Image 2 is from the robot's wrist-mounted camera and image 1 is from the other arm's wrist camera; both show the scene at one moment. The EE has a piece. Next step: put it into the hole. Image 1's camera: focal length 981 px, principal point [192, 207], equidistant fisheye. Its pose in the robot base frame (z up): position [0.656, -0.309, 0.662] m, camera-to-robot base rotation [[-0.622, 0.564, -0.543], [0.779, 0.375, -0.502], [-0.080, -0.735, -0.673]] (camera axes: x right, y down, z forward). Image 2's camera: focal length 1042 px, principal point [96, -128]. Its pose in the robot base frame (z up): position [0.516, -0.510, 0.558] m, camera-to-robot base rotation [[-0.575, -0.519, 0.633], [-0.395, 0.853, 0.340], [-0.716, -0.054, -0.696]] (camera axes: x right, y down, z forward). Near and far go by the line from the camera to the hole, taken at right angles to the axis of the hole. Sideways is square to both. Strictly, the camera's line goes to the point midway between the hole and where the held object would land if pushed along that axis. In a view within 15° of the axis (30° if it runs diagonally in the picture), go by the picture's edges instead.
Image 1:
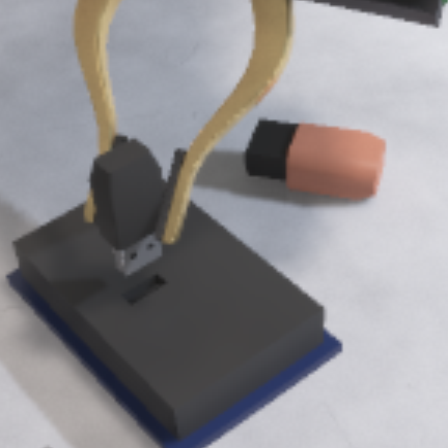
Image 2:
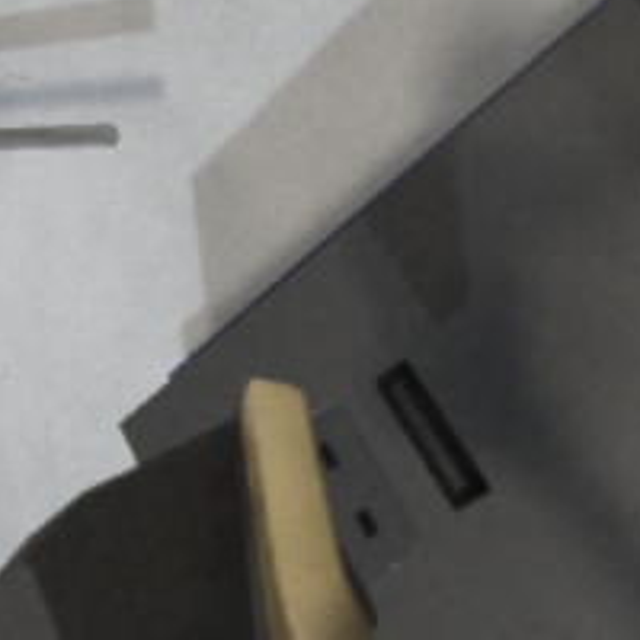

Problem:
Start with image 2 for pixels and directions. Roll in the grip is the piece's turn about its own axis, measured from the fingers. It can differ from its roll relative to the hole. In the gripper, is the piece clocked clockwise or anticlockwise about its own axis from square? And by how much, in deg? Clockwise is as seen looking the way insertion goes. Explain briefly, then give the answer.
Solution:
Across its tip, its midline runs from [325, 407] to [411, 550]
Square in the fingers, that would run from [309, 432] to [429, 524]
So it's rolled about 31° clockwise
Answer: clockwise, 31 degrees

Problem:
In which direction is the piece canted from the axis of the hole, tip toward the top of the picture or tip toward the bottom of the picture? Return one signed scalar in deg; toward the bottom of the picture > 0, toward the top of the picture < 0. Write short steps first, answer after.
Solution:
Tip at [366, 476]
20 mm back along its center line: [217, 573]
If it were straight, that would be at [217, 573]
The difference has a component of 0.0 px toward the top of the picture
At about 16.54 px/mm, that's 0.0 / 16.54 = 0.0 mm
Its rear end leans asin(0.0 / 20) = 0° that way
Answer: 0

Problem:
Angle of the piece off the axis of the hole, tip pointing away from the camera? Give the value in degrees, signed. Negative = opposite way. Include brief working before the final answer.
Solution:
Tip at [366, 476]
20 mm back along its center line: [217, 573]
If it were straight, that would be at [217, 573]
The difference has a component of 0.0 px nearer to the camera
At about 9.6 px/mm, that's 0.0 / 9.6 = 0.0 mm
Its rear end leans asin(0.0 / 20) = 0° that way
Answer: 0

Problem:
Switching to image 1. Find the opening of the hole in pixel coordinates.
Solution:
[143, 289]

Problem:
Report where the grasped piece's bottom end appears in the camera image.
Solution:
[139, 261]

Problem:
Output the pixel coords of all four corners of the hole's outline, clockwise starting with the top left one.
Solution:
[120, 295], [156, 273], [167, 283], [130, 305]

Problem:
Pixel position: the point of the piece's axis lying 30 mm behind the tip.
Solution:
[125, 176]

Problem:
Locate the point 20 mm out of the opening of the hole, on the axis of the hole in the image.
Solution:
[135, 237]

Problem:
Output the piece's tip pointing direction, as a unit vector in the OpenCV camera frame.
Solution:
[0.08, 0.74, 0.67]

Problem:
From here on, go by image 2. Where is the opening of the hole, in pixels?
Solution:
[429, 433]

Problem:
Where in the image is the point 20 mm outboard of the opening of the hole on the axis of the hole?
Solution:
[305, 514]

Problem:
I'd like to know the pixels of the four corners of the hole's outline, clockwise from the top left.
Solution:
[371, 381], [405, 356], [493, 490], [455, 513]

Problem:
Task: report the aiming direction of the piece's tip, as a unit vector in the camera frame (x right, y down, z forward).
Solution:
[0.72, 0.05, 0.70]

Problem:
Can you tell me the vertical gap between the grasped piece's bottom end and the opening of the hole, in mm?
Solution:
10.9 mm

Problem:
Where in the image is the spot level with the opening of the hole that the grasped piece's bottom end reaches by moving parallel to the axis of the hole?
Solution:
[429, 435]

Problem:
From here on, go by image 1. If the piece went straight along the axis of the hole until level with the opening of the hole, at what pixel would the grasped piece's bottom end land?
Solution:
[144, 289]
